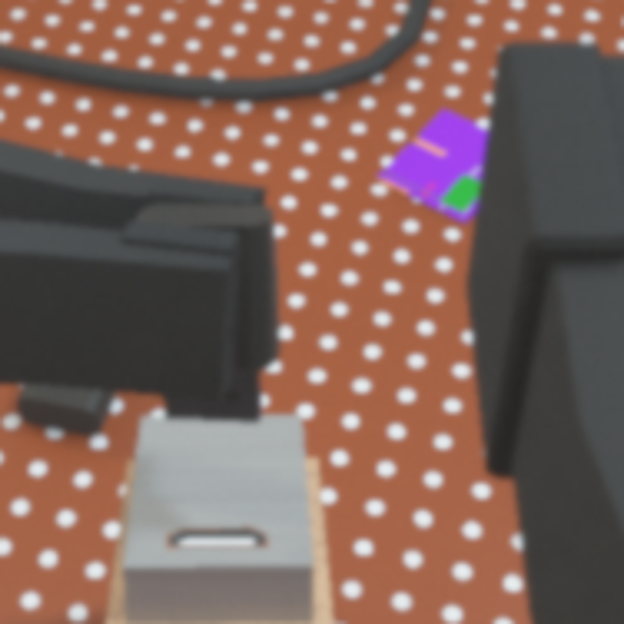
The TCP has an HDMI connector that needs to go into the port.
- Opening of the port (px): (216, 537)
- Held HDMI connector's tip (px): (214, 415)
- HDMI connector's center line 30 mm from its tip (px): (205, 219)
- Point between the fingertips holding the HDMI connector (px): (244, 290)
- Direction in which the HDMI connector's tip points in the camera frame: [0.04, 0.94, 0.33]
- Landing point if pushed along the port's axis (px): (217, 538)
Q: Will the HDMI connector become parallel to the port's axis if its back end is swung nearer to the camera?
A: Yes
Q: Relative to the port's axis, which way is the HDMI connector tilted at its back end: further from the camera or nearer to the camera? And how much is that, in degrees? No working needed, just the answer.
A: Further, 3°
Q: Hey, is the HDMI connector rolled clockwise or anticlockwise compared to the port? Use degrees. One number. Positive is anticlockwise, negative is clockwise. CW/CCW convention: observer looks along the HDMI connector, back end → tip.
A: -11
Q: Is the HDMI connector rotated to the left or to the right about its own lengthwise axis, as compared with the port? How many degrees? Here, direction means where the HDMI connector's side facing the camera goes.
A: Left, 11°
